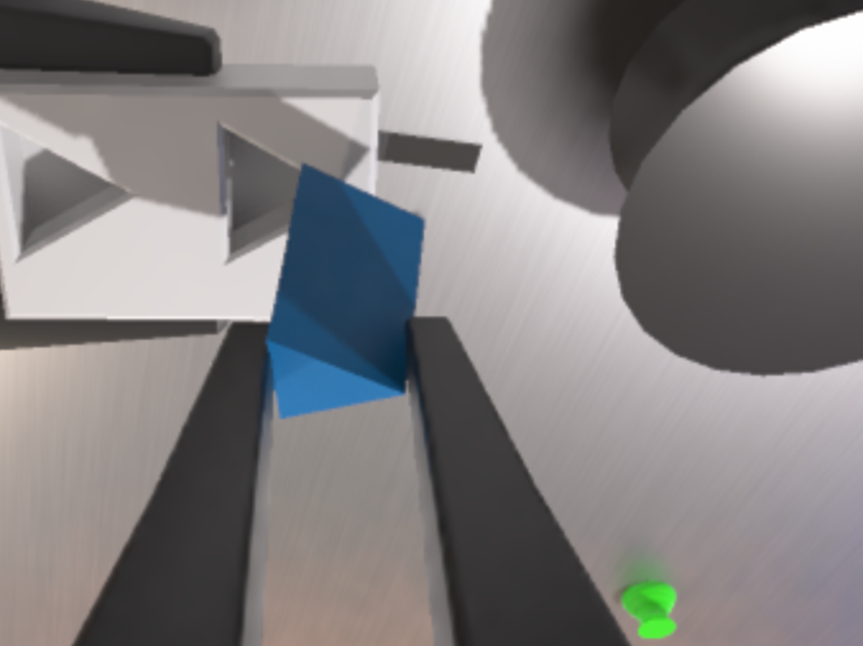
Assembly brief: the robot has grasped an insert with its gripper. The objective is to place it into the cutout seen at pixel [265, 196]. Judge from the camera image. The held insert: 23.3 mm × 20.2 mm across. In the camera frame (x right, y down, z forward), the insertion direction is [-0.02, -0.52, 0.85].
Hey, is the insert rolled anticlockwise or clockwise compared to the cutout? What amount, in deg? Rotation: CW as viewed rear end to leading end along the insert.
anticlockwise, 1°
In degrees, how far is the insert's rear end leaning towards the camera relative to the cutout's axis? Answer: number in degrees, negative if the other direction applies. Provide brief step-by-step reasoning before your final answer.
Leading end at [346, 213]
30 mm back along its center line: [321, 362]
If it were straight, that would be at [350, 295]
The difference has a component of 79.5 px further from the camera
At about 5.86 px/mm, that's 79.5 / 5.86 = 13.6 mm
Its rear end leans asin(13.6 / 30) = 27° that way, so its leading end points nearer to the camera
So: -27
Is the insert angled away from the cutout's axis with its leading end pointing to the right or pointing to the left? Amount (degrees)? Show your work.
Leading end at [346, 213]
30 mm back along its center line: [321, 362]
If it were straight, that would be at [350, 295]
The difference has a component of 24.5 px to the left
At about 6.72 px/mm, that's 24.5 / 6.72 = 3.6 mm
Its rear end leans asin(3.6 / 30) = 7° that way, so its leading end points to the right
So: right, 7°
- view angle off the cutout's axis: 22°
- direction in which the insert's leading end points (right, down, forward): [0.13, -0.84, 0.53]
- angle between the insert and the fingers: 24°
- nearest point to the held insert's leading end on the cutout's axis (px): [262, 216]
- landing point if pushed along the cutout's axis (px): [345, 193]
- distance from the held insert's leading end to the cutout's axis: 14.1 mm
